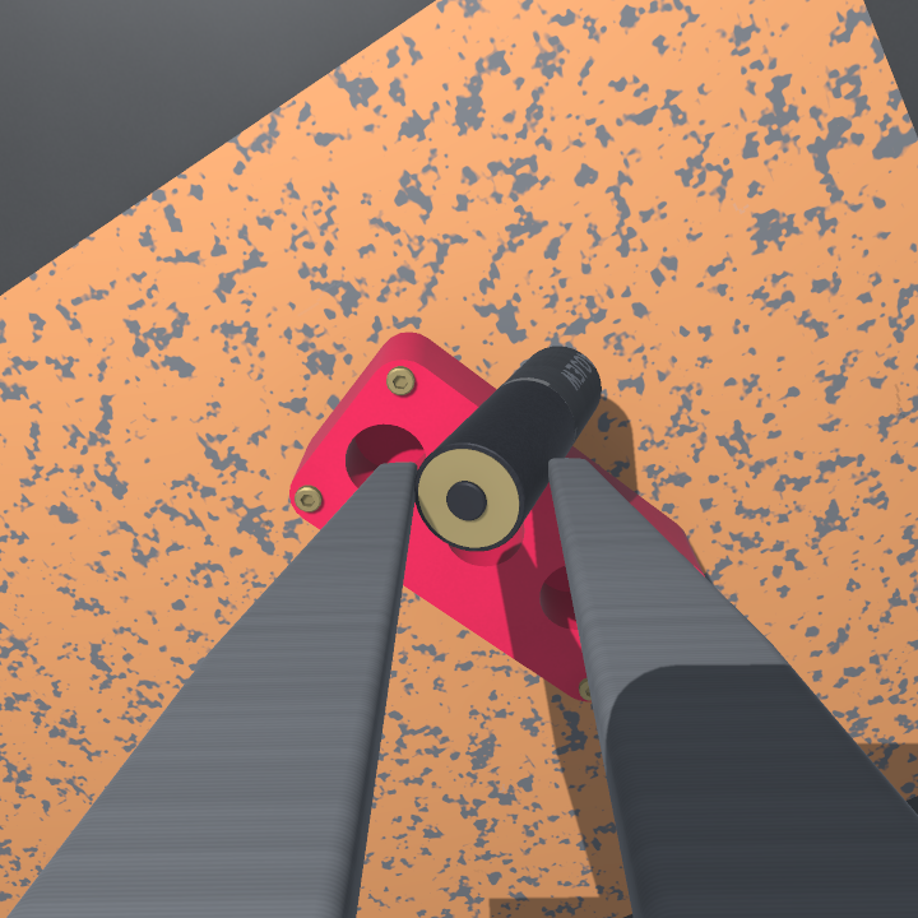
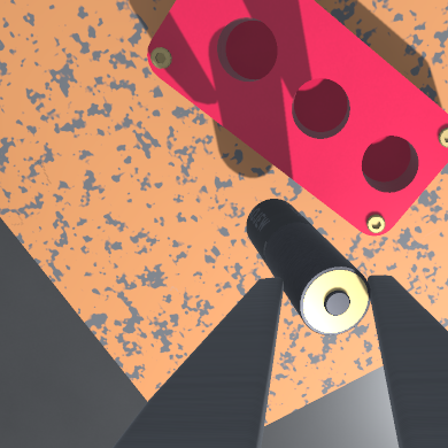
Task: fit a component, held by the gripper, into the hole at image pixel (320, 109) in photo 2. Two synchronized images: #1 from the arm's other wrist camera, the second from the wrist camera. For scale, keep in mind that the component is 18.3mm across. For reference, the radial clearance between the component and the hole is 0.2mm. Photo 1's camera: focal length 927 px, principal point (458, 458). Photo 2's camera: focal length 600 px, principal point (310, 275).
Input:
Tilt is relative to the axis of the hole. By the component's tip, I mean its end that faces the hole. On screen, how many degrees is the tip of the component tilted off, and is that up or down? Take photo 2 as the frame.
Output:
2°, up
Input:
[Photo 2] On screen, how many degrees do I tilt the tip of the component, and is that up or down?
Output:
2°, down
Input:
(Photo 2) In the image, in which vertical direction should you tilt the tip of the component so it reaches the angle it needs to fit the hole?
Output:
Down
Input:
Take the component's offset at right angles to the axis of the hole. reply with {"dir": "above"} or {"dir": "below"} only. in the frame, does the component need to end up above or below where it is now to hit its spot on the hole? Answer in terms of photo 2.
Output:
{"dir": "above"}
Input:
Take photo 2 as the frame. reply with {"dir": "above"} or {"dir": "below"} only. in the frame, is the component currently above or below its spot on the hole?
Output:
{"dir": "below"}
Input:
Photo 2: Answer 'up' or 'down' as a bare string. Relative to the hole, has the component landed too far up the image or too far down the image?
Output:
down
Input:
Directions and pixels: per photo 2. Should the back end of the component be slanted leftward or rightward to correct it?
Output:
It should be slanted leftward.
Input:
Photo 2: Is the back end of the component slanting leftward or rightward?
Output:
It slants rightward.
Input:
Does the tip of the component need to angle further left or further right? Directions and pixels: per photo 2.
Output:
Further right
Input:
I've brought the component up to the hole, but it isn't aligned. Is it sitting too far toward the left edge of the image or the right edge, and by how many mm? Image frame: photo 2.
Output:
The left edge, 15.9 mm
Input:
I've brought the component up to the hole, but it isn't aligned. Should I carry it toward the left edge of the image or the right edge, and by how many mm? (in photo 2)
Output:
The right edge, 15.9 mm
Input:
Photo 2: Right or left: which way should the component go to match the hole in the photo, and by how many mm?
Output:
Right, 15.9 mm
